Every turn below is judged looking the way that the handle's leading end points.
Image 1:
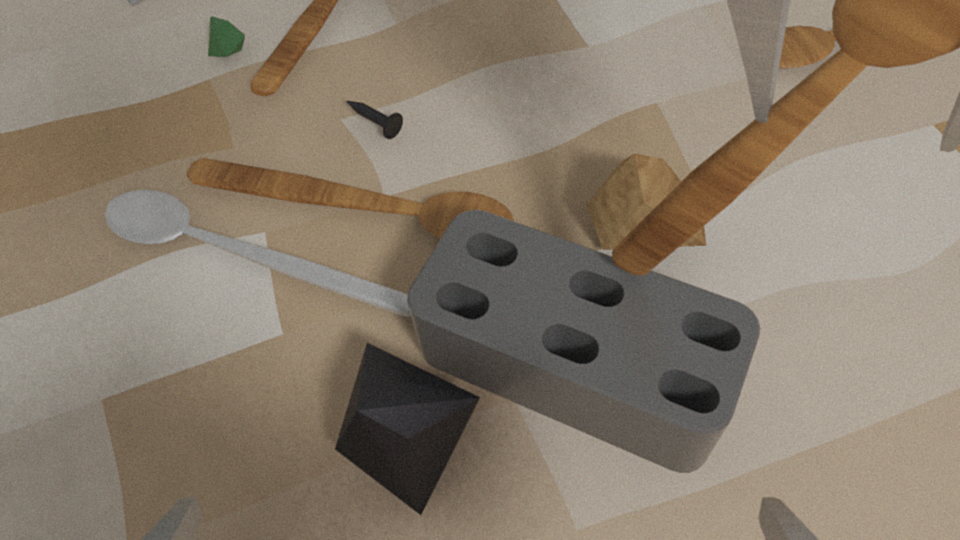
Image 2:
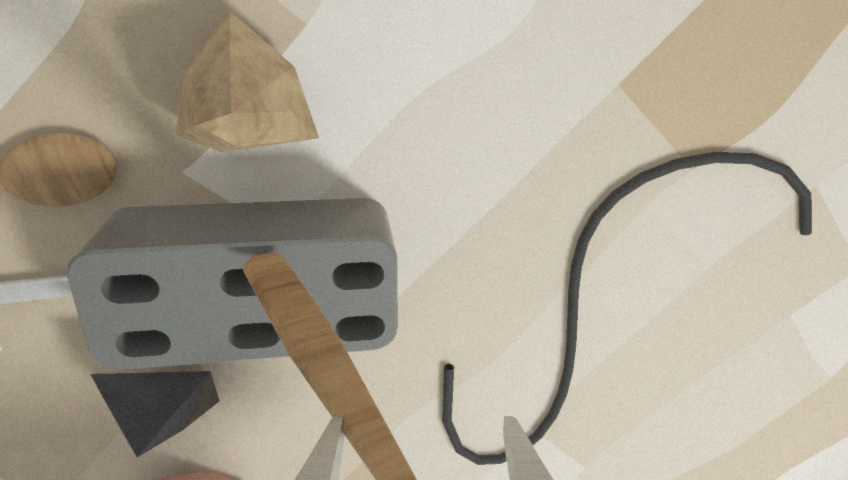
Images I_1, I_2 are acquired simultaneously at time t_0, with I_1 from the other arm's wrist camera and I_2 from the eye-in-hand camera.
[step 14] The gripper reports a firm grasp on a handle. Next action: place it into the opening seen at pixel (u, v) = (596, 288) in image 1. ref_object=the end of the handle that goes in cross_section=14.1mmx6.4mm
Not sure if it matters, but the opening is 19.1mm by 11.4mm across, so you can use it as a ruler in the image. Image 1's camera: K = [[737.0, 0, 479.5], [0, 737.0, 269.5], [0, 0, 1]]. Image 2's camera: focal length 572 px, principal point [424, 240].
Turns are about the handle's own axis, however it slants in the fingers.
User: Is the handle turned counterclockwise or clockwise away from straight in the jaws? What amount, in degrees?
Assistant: 0 degrees
